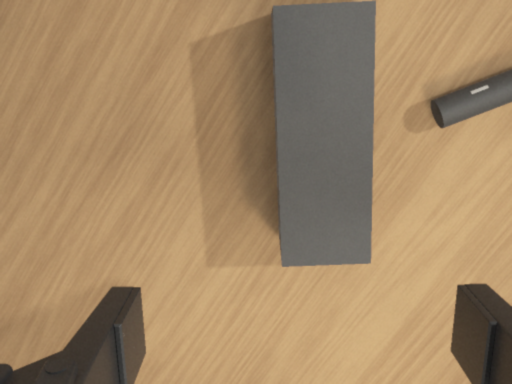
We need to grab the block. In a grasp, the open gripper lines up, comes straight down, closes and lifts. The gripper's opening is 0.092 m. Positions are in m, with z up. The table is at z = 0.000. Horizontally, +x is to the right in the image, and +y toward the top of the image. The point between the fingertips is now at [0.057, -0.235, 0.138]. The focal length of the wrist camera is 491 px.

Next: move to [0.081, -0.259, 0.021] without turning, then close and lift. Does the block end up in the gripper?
Yes
